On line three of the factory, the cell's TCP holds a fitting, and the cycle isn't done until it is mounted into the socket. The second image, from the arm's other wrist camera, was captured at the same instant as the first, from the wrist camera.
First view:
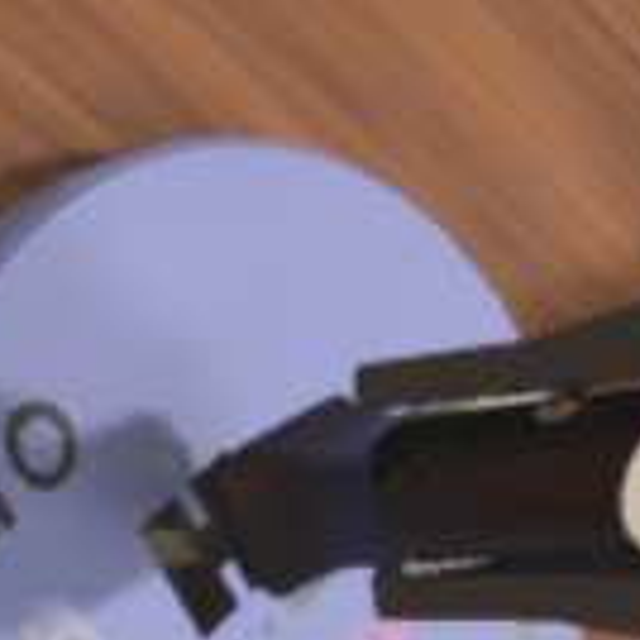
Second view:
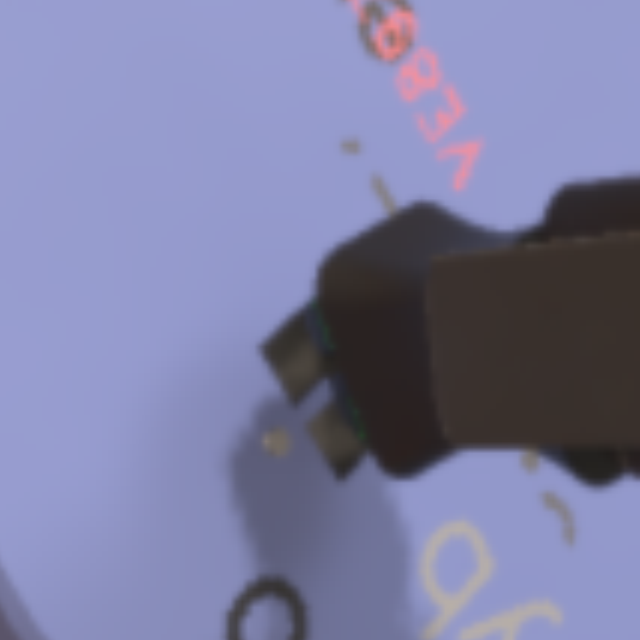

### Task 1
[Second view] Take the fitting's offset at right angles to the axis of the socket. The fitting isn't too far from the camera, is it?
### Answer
No, it isn't.
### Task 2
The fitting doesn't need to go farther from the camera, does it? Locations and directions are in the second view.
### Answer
Yes, it does.
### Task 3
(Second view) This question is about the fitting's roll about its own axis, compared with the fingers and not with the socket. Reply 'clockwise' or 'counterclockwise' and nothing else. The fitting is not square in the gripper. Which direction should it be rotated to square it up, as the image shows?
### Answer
clockwise
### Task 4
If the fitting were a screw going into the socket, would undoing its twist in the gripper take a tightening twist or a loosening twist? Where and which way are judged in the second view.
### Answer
It would take a tightening twist of 18.7 degrees.
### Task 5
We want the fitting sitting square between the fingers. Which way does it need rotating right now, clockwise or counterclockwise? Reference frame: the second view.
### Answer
It needs rotating clockwise, by 18.7°.
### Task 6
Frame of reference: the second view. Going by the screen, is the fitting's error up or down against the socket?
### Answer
The error is up on the screen.
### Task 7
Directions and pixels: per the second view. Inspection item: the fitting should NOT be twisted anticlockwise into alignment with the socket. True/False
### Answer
False
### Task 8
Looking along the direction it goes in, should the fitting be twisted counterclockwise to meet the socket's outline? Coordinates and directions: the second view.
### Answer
Yes.
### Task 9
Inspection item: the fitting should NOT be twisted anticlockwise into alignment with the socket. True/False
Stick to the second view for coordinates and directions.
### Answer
False
